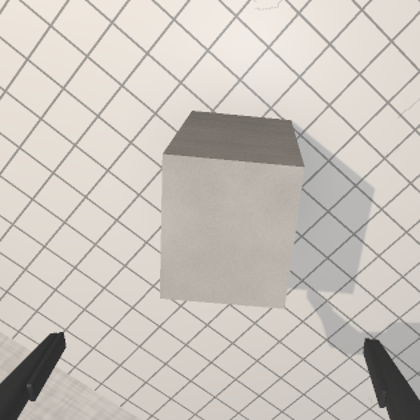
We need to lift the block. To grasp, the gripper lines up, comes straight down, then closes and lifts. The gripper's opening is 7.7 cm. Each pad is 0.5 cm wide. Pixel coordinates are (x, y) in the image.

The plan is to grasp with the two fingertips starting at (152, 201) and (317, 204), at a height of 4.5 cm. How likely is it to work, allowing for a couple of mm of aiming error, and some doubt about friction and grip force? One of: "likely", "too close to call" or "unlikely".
likely
